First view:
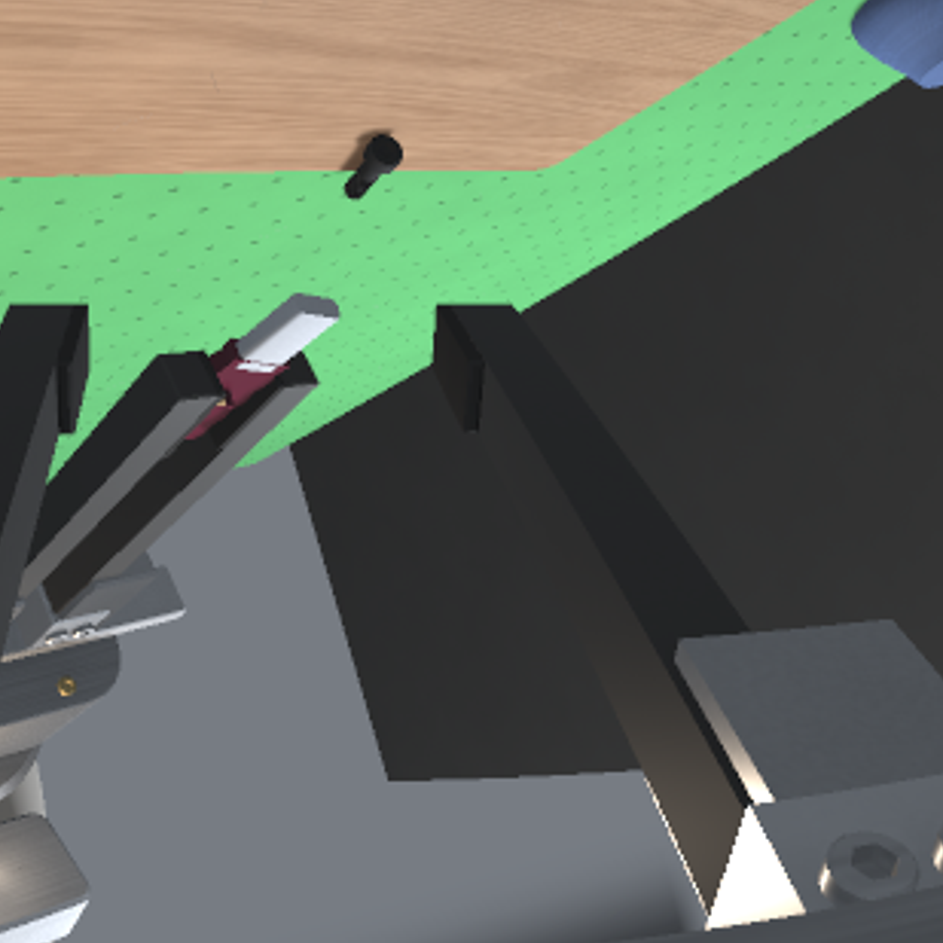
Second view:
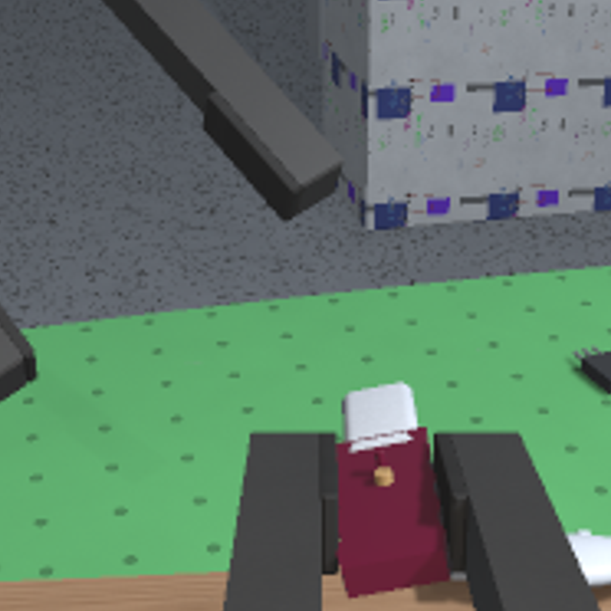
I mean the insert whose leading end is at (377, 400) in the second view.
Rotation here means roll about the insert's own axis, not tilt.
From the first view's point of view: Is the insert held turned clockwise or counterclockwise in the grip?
Clockwise
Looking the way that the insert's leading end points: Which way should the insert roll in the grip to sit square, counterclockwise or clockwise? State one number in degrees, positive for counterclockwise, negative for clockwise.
-12
